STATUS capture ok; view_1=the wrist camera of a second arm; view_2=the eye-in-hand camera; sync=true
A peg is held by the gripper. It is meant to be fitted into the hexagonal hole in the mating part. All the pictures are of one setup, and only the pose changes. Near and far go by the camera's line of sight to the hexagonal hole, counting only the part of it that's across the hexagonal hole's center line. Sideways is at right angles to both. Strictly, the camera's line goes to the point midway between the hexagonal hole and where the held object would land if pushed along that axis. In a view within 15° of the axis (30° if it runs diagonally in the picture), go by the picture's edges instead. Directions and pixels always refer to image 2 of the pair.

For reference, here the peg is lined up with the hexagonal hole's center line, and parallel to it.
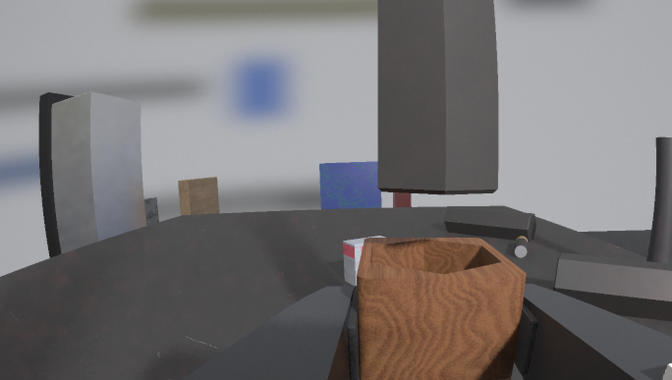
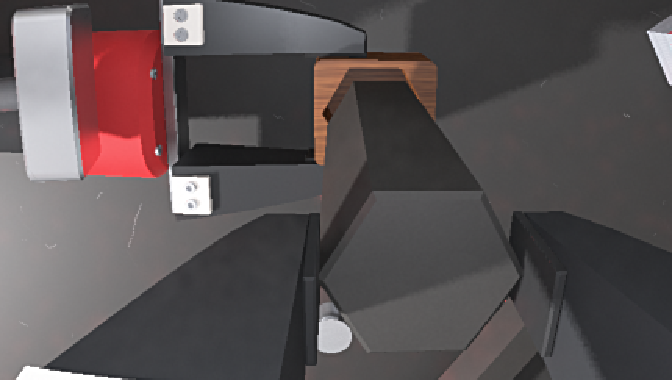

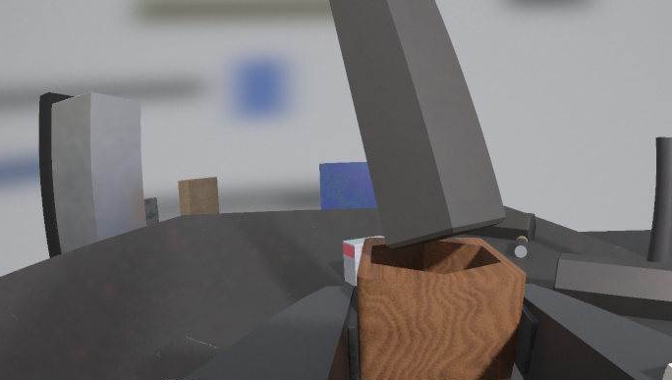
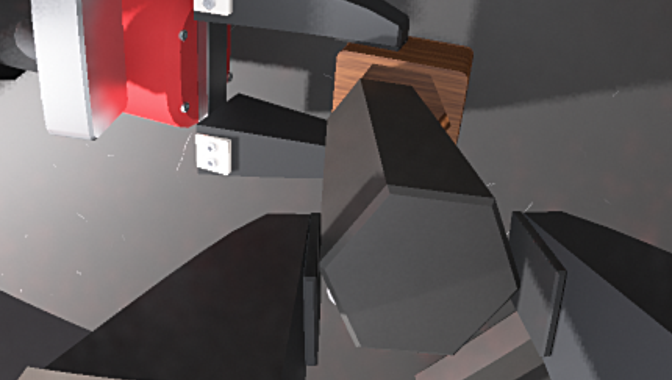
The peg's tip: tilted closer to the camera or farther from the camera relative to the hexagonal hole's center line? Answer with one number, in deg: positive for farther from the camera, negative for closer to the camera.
17.4
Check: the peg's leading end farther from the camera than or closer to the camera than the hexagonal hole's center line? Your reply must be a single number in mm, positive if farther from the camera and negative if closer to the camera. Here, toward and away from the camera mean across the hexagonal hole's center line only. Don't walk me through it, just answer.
4.2
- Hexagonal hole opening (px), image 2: (395, 114)
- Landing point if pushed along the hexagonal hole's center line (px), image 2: (382, 118)

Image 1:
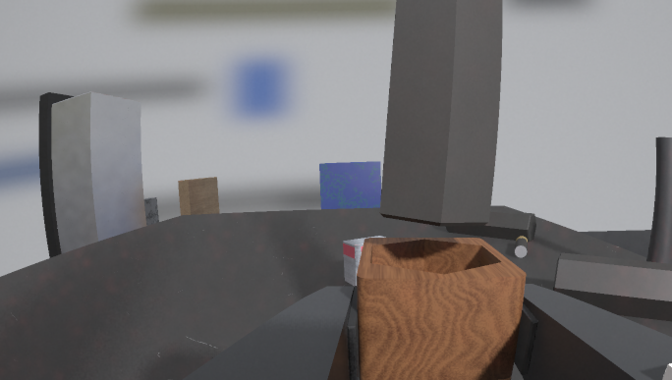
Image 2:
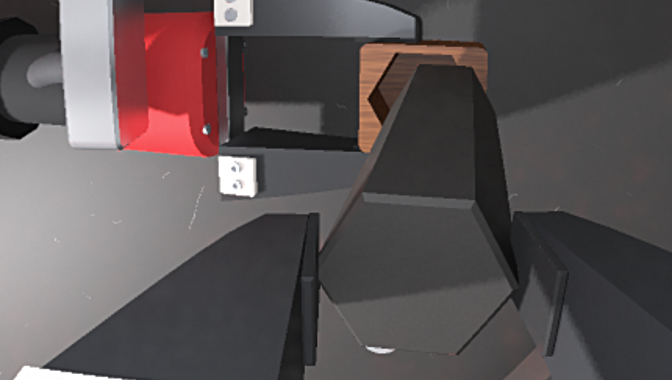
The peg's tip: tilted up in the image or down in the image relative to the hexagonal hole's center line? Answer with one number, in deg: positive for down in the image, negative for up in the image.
-4.4
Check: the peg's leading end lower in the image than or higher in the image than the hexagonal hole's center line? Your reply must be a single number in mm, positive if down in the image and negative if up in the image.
0.5
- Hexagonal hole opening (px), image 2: (422, 101)
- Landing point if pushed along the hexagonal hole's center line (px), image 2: (444, 103)

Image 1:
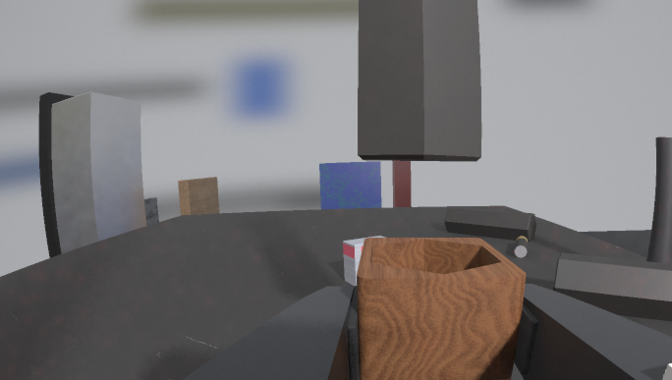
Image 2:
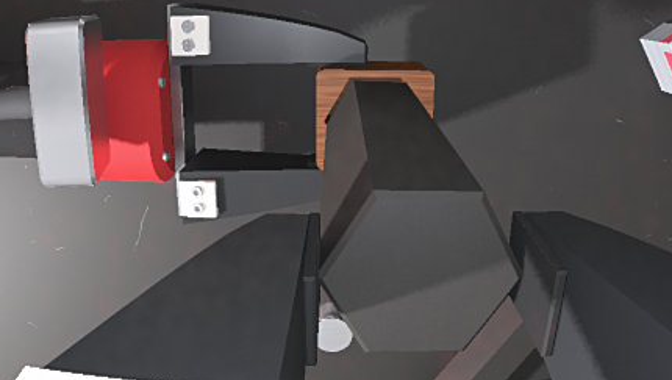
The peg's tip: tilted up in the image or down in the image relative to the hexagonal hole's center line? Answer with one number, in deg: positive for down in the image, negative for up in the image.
0.0
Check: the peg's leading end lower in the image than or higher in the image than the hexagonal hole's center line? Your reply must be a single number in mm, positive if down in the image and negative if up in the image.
-5.2
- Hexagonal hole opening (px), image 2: (375, 121)
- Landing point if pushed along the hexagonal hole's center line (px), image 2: (373, 109)

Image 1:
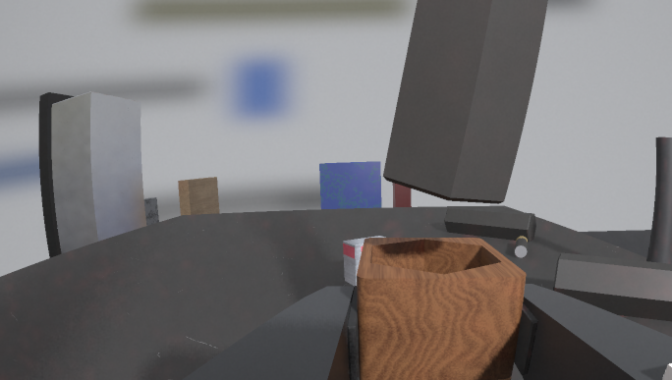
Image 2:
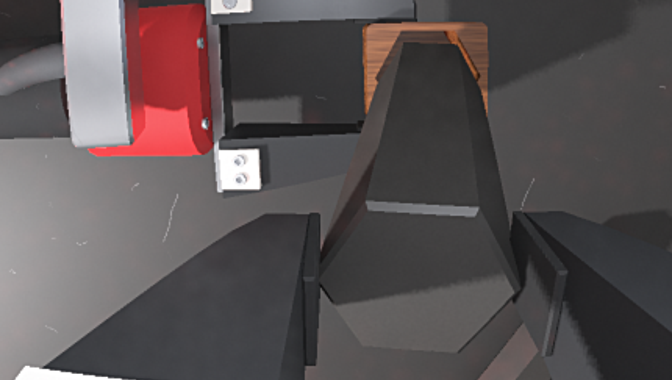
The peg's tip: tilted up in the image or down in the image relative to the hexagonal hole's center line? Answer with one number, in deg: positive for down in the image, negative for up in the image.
-10.8
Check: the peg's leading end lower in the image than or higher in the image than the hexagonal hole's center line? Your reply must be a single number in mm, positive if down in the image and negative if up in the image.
1.5
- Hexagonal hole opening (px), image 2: (428, 76)
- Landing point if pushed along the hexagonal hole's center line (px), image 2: (420, 80)
